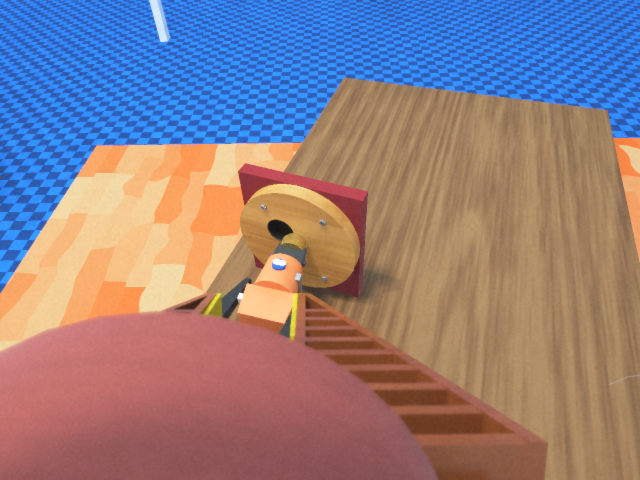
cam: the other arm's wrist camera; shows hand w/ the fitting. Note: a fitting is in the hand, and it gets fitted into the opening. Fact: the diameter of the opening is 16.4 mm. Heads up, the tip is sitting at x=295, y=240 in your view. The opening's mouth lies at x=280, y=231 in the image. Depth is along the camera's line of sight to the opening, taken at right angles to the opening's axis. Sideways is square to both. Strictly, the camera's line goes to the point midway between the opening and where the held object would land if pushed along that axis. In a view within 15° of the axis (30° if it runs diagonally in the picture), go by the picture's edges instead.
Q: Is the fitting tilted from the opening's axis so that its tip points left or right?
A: left

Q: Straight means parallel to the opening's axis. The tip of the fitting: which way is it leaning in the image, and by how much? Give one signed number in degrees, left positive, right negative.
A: 6.9°
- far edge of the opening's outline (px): x=276, y=238
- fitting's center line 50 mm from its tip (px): x=267, y=307
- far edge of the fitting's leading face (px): x=292, y=246
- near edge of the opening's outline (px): x=285, y=223
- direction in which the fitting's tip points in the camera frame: [0.26, -0.69, 0.67]

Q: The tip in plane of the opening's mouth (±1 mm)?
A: yes
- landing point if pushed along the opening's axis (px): x=296, y=239
